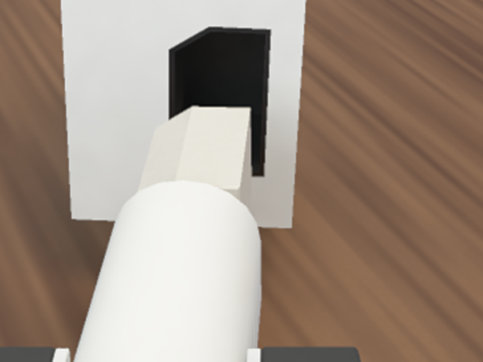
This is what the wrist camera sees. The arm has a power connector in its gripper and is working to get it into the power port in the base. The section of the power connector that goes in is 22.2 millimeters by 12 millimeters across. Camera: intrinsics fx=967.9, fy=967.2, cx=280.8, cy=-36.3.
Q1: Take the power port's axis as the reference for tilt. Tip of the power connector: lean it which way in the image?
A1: Left
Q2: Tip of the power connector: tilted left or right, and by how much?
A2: Right by 2°
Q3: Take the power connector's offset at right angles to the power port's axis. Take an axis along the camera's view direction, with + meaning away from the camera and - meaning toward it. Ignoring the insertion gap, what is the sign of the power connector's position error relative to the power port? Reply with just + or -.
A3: +
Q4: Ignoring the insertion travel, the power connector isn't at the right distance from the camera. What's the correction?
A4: Bring it closer to the camera.
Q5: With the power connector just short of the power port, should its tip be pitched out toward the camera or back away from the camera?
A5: Back away from the camera
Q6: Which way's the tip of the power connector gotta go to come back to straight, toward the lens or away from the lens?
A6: Away
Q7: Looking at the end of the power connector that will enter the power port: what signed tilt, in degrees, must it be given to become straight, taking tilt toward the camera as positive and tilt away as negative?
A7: -2°
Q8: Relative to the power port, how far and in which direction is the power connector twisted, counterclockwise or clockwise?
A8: It's twisted 3° counterclockwise.
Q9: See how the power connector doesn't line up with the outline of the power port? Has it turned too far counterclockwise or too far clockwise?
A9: counterclockwise
